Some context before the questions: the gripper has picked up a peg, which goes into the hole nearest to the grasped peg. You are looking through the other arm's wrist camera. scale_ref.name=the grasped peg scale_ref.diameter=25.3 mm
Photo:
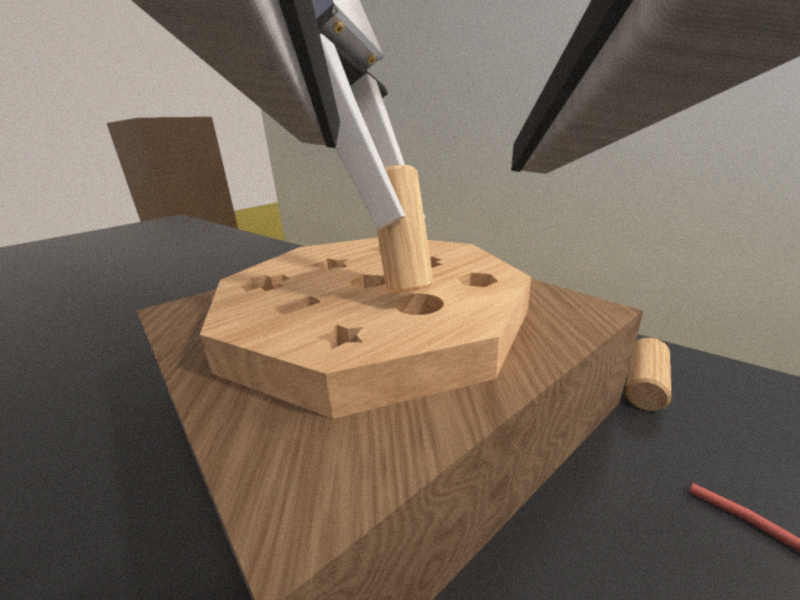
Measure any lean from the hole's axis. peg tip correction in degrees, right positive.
-7

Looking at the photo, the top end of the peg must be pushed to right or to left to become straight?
right

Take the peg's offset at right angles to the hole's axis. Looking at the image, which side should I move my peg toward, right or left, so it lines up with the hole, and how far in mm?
Right, 4.3 mm

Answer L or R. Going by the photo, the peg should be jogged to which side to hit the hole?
R

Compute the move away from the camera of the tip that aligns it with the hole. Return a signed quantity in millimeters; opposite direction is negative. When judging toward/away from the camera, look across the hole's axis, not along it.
-1.5

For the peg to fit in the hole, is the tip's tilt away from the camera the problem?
No

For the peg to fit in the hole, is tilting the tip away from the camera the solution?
Yes
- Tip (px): (410, 289)
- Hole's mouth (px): (418, 303)
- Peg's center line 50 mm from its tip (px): (395, 193)
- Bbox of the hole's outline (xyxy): [394, 293, 443, 315]
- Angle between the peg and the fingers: 16 degrees
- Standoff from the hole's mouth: 7.8 mm
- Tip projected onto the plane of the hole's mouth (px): (410, 302)
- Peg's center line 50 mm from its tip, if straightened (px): (406, 192)
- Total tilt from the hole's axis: 19 degrees
